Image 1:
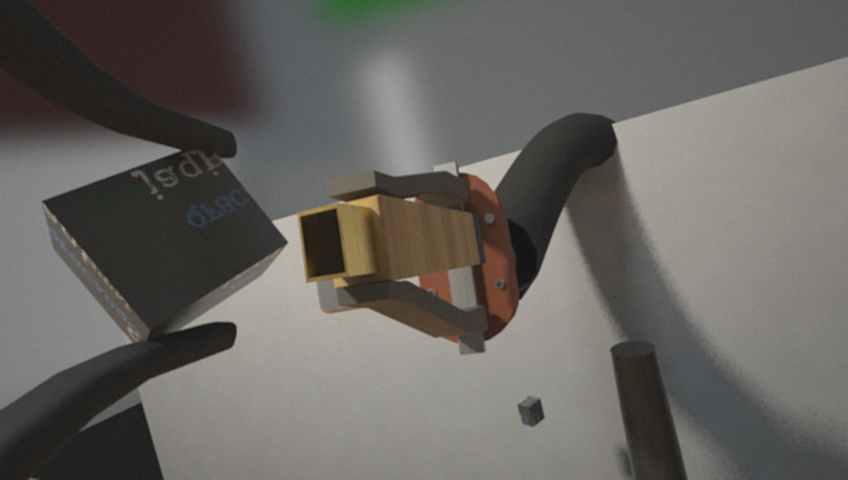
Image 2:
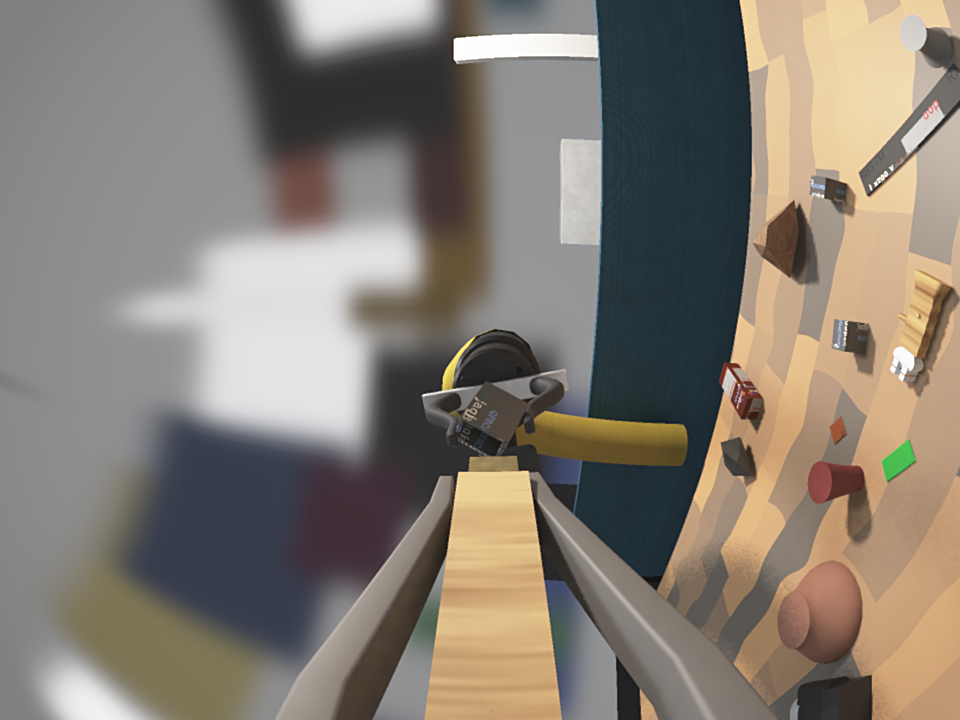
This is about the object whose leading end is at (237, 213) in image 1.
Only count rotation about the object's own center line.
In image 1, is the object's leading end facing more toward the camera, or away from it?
away
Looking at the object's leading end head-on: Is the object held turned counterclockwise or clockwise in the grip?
clockwise
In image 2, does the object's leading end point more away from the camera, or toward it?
toward
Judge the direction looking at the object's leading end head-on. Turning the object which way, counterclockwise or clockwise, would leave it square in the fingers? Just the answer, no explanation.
counterclockwise
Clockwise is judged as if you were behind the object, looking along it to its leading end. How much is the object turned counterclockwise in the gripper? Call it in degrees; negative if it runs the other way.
26.4
